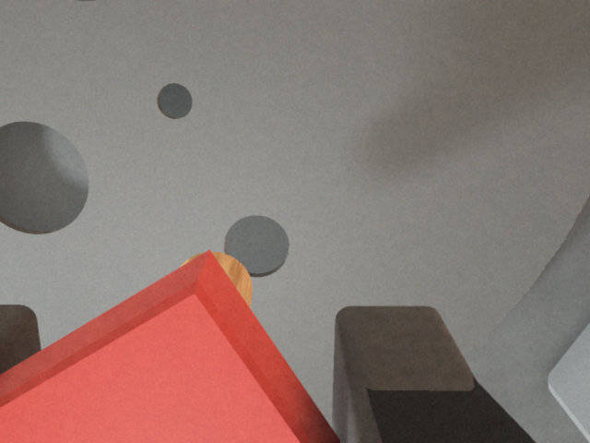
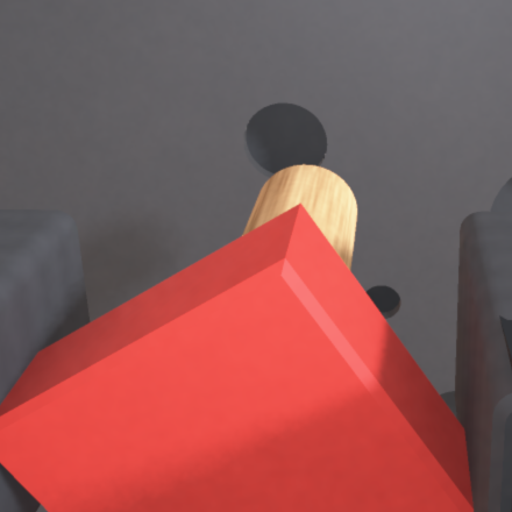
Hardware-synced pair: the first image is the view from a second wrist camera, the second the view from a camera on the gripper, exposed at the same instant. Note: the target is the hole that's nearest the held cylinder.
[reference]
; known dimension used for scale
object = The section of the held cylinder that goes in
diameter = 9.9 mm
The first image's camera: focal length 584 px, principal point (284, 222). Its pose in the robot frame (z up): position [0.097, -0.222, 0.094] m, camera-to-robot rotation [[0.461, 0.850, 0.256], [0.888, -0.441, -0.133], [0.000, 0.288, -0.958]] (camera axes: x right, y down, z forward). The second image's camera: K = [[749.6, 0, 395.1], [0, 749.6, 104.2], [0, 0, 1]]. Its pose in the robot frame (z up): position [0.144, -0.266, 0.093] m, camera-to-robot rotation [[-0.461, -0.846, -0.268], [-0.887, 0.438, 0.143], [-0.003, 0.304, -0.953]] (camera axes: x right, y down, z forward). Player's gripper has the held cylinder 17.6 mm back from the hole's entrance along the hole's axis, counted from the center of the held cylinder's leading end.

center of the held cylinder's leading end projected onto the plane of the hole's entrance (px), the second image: (323, 146)
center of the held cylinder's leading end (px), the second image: (306, 211)
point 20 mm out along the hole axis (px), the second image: (255, 217)

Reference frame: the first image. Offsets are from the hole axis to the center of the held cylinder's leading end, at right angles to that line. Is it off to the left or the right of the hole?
left

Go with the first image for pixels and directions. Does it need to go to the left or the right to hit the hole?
right
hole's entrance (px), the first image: (256, 246)
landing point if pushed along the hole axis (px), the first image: (226, 243)
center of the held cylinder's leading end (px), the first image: (213, 289)
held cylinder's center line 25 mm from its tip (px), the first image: (178, 403)

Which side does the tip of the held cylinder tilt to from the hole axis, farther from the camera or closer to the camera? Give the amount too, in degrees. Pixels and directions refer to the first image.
farther, 1.0°
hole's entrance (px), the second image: (285, 142)
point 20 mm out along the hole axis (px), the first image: (248, 300)
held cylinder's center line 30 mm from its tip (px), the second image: (248, 437)
